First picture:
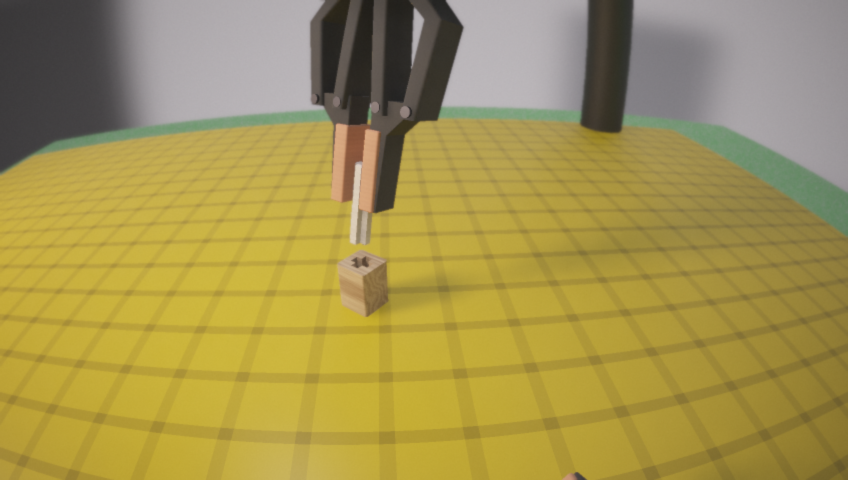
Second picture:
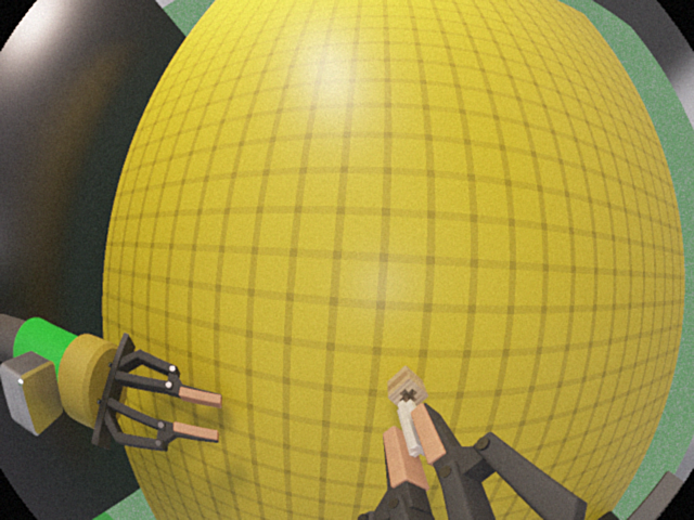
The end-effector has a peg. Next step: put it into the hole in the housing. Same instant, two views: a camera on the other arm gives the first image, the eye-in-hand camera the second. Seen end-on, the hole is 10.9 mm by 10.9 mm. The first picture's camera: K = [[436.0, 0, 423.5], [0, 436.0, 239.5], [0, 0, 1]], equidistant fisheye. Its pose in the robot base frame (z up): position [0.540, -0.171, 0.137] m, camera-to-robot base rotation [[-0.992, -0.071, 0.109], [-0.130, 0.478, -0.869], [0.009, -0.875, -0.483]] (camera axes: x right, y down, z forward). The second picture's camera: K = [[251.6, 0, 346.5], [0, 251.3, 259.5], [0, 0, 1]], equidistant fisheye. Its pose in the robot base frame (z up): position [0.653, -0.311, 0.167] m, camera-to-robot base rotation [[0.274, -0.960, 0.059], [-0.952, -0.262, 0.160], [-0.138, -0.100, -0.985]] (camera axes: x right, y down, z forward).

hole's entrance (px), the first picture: [361, 262]
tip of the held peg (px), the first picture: [359, 242]
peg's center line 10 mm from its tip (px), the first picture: [361, 222]
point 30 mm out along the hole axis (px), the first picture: [358, 206]
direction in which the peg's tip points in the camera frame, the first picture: [-0.12, 0.93, 0.36]
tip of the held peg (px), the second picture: [405, 405]
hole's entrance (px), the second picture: [408, 396]
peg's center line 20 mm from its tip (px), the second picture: [412, 427]
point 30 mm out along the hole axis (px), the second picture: [413, 421]
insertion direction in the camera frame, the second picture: [0.14, 0.10, 0.99]
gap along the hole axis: 13 mm
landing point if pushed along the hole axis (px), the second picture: [403, 396]
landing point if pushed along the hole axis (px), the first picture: [361, 265]
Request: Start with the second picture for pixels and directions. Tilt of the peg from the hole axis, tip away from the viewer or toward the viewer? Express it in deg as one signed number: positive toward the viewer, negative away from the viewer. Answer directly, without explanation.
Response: 9
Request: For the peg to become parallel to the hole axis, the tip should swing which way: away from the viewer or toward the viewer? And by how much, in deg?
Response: away, 9°
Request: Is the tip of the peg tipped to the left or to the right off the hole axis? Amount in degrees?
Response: left, 5°
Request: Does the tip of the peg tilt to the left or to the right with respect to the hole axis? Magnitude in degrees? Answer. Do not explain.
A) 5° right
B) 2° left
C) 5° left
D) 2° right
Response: C
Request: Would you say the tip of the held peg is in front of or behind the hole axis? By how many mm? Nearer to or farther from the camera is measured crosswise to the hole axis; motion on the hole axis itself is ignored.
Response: in front, 1 mm
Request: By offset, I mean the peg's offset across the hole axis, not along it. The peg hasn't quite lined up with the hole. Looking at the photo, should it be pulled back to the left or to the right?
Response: It should be pulled back to the right.
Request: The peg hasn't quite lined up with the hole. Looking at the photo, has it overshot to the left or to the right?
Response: It has overshot to the left.
